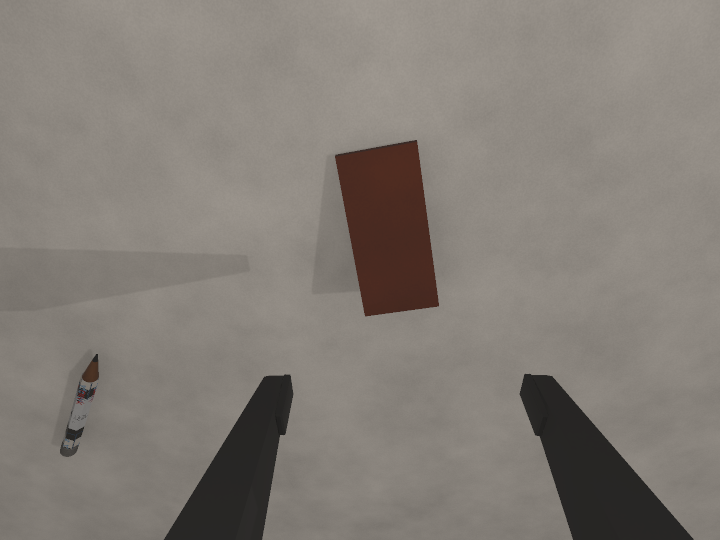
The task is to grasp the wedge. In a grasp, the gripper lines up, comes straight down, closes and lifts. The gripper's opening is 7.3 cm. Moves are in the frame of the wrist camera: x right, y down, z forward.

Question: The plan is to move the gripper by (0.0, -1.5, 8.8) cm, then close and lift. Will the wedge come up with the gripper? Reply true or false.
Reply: false

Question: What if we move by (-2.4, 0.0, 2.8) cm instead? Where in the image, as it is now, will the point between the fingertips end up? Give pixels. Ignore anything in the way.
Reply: (336, 364)

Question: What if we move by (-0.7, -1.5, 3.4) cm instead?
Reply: (380, 324)

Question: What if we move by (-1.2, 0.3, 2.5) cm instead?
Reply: (366, 374)

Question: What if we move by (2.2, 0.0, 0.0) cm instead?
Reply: (476, 383)
